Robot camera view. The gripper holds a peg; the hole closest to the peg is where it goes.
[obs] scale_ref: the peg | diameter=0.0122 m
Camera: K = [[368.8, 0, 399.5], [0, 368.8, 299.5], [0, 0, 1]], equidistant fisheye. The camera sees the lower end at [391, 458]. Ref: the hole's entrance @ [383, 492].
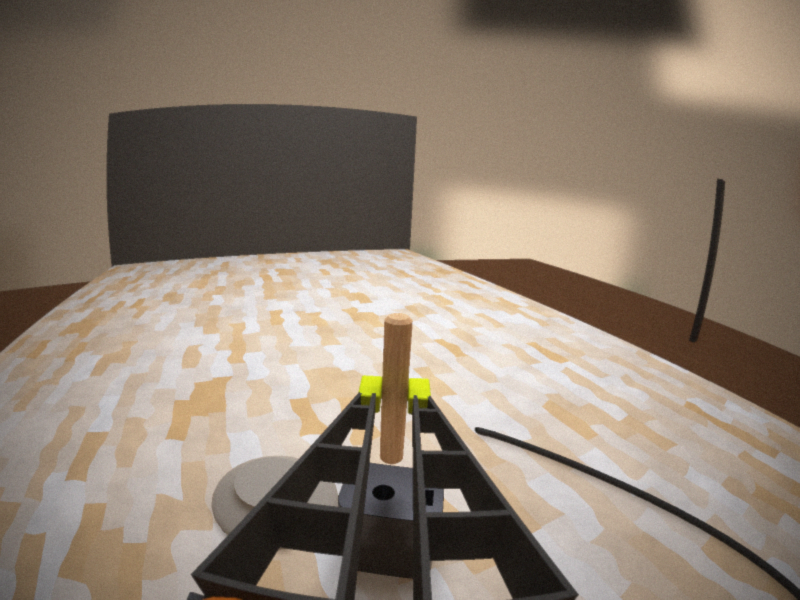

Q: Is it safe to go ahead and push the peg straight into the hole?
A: No. Move the peg 3 mm left and 2 mm to the near side. Then guide it straight in.
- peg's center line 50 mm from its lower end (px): [395, 377]
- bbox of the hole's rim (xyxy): [372, 484, 395, 500]
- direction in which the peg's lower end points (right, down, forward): [-0.05, 0.95, 0.29]
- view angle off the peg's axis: 48°
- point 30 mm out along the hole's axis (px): [385, 453]
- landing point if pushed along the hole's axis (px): [389, 490]
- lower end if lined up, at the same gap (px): [384, 461]
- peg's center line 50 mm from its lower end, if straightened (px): [395, 376]
